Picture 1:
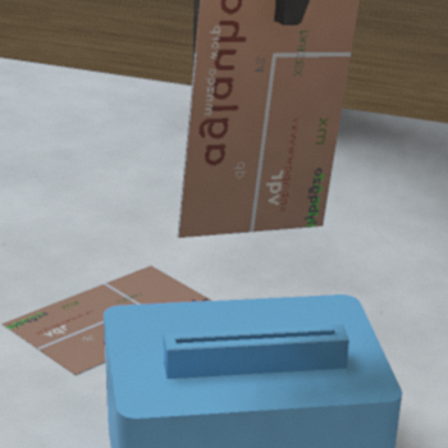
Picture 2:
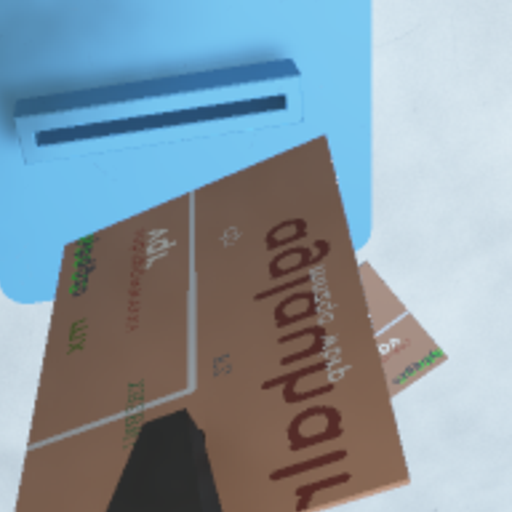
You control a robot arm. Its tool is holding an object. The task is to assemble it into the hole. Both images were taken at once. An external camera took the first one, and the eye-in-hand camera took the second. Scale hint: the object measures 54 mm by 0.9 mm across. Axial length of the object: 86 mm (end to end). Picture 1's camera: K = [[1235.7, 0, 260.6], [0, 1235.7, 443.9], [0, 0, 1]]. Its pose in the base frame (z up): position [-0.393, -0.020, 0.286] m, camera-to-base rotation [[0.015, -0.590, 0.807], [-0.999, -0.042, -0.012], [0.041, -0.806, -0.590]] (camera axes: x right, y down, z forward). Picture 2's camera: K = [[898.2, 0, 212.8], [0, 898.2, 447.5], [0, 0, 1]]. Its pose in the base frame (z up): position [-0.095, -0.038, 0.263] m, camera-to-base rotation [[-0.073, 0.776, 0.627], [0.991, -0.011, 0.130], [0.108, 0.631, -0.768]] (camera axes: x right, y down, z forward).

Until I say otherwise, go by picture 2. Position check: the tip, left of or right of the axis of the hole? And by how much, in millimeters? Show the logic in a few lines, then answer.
Tip at [190, 193], hole at [161, 120]
Gap along the axis ≈ 40.0 mm
Pushed straight in, it lands at [174, 118]
Its miss has a component of 13.6 px right
Scale that way ≈ 4.5 px/mm
Offset = 13.6 / 4.5 = 3.0 mm
Final answer: Right, 3.0 mm
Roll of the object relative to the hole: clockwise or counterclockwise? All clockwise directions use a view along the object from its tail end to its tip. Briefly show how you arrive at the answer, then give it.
Across its tip, its midline runs from [71, 243] to [319, 138]
Matched to the hole, that would run from [56, 207] to [326, 178]
So it's rolled about 18° counterclockwise
Final answer: Counterclockwise
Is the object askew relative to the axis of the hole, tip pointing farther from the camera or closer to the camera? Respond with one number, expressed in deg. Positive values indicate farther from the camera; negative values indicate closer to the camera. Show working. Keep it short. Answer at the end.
If it were straight, the object would be seen about 24° from end-on
It's seen about 28° from end-on
Its tail end leans 28 - 24 = 4° farther from the camera, so its tip points closer to the camera
Final answer: -4
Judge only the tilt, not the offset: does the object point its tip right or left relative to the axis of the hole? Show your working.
Tip at [190, 193]
50 mm back along its center line: [190, 360]
If it were straight, that would be at [220, 335]
The difference has a component of 34.7 px left
At about 6.83 px/mm, that's 34.7 / 6.83 = 5.1 mm
Its tail end leans asin(5.1 / 50) = 6° that way, so its tip points right
Final answer: Right
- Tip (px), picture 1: [252, 231]
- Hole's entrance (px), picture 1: [256, 336]
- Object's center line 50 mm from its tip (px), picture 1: [272, 79]
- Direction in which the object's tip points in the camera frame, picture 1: [-0.12, 0.85, 0.51]
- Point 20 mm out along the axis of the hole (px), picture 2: [167, 155]
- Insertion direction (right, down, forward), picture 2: [-0.11, -0.63, 0.77]
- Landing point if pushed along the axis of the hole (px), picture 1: [248, 336]
